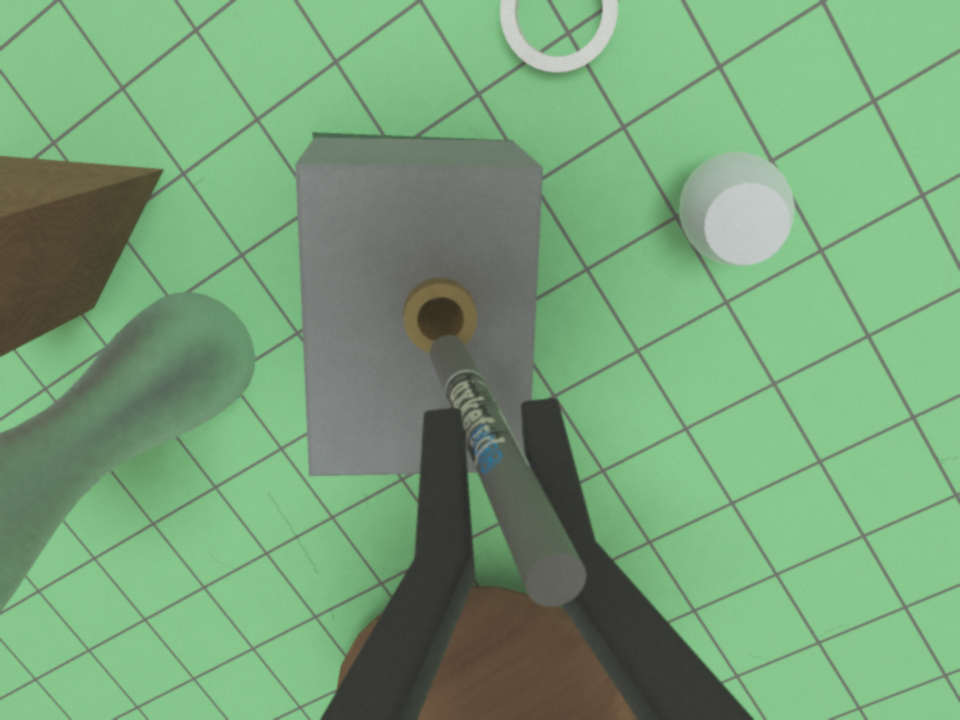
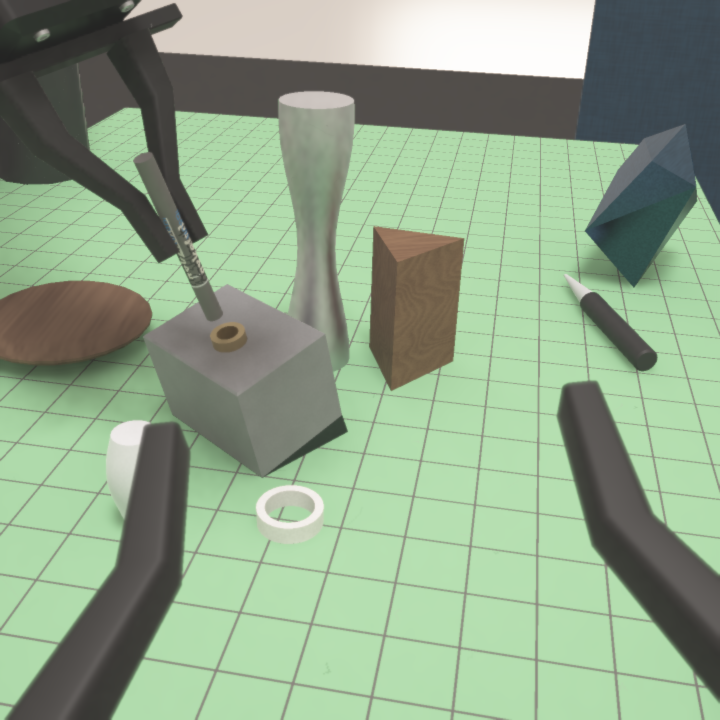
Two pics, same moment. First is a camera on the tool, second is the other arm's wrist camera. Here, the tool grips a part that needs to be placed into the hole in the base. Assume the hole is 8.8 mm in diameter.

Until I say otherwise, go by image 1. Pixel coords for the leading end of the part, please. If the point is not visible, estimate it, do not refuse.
[448, 352]
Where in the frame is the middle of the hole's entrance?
[440, 319]
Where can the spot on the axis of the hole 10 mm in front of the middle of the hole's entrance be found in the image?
[443, 336]
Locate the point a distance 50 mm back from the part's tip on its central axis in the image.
[512, 488]
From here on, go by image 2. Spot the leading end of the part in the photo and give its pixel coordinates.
[214, 315]
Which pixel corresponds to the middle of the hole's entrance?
[227, 332]
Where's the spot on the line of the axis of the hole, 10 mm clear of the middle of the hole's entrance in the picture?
[221, 312]
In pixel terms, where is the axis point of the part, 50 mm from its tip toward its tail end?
[165, 208]
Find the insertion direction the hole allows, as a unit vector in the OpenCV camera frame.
[0.14, 0.77, 0.62]
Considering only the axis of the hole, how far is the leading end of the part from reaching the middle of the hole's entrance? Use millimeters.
7 mm
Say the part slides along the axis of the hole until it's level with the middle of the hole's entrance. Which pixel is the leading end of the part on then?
[219, 330]
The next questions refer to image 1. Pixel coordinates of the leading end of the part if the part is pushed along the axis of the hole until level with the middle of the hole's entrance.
[445, 339]
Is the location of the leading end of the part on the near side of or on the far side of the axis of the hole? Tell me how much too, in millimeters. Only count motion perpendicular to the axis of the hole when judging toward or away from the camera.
Far side, 4 mm
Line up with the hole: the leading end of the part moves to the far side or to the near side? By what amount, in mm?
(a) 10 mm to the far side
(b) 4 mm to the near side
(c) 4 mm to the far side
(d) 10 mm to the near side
b
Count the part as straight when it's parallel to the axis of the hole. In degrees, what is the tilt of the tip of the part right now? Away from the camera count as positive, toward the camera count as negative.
-3°
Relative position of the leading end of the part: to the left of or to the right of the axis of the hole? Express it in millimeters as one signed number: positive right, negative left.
0
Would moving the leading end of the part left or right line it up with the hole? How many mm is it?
0 mm
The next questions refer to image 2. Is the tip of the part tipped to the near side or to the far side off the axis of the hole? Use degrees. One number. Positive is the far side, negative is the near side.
2
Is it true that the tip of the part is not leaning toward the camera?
Yes
